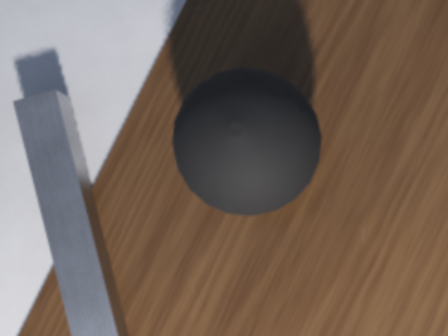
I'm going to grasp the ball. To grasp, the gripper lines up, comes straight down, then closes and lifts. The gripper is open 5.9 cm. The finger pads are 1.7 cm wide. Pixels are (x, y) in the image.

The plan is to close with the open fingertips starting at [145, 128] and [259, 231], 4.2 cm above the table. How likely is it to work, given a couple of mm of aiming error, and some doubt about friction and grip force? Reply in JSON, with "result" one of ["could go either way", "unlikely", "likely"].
{"result": "unlikely"}
